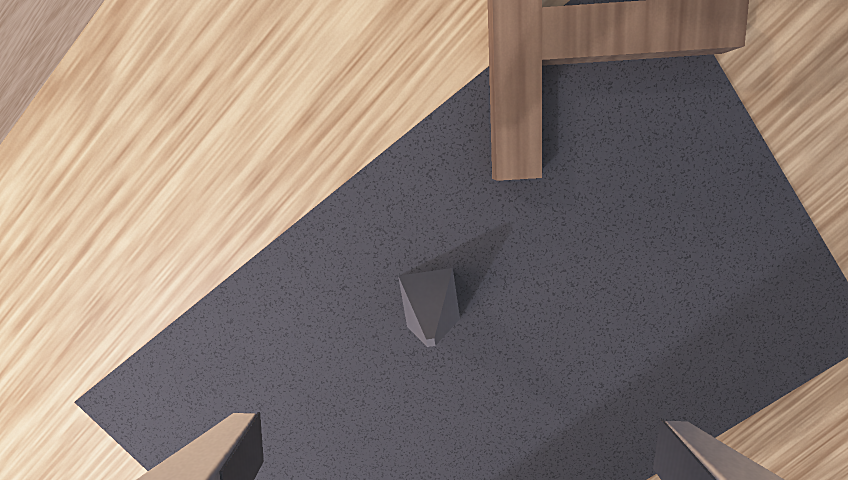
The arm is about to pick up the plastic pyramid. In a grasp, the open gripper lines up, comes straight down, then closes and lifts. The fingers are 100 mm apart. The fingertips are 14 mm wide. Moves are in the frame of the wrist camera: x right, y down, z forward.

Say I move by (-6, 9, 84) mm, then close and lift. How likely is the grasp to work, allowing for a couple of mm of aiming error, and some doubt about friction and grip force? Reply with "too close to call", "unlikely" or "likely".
unlikely

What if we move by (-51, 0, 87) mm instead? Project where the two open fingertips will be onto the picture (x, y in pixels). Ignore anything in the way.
(225, 347) and (440, 351)

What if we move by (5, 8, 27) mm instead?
(311, 421) and (623, 427)
